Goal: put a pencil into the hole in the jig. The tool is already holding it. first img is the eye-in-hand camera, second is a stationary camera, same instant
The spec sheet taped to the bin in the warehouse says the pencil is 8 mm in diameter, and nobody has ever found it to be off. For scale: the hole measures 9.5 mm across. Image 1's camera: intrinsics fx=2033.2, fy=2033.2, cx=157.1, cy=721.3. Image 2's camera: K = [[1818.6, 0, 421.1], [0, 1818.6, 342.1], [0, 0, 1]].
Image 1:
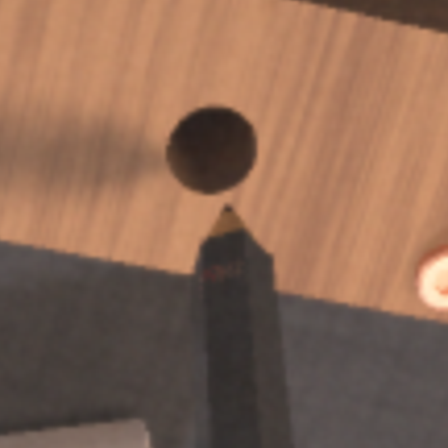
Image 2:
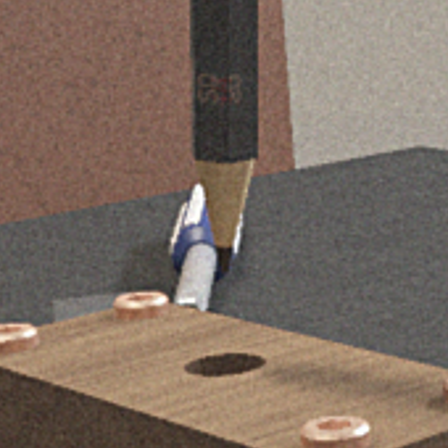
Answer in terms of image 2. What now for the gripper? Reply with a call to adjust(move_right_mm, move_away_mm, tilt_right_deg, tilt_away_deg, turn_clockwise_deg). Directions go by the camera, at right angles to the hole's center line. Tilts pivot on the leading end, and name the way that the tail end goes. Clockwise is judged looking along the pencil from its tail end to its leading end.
adjust(-0.9, -1.2, -5, 6, 0)
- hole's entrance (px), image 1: [212, 150]
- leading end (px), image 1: [227, 208]
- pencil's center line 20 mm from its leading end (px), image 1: [233, 296]
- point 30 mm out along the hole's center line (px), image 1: [260, 283]
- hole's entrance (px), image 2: [224, 364]
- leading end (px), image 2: [224, 272]
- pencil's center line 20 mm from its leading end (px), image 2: [224, 98]
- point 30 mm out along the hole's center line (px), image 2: [201, 102]
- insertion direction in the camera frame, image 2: [0.06, 0.96, 0.26]
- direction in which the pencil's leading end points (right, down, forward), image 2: [-0.03, 0.94, 0.35]
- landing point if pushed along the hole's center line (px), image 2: [232, 361]
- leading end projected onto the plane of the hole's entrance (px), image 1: [212, 164]
